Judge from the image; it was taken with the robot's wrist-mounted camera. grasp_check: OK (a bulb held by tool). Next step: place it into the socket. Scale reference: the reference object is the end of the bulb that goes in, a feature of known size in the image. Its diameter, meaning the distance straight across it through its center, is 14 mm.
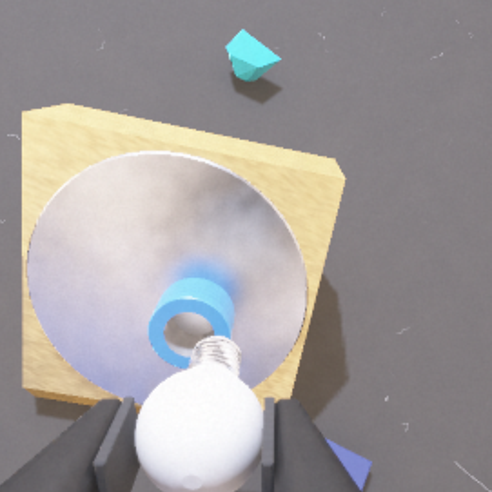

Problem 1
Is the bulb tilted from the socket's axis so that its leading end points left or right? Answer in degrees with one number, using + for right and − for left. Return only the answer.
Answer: -0.7
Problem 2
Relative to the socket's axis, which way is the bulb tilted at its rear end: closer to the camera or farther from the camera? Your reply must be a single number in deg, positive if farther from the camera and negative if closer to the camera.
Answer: 2.5
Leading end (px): (217, 355)
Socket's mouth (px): (189, 335)
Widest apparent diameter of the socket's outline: 51 px
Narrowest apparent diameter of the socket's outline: 44 px
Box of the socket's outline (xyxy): [163, 312, 214, 357]
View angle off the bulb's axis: 34.0°
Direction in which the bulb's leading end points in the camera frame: [0.00, -0.46, 0.89]
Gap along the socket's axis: 11.8 mm
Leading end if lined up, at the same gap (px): (182, 355)
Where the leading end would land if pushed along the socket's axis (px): (221, 335)
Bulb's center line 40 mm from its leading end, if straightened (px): (195, 455)
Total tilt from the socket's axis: 2.6°
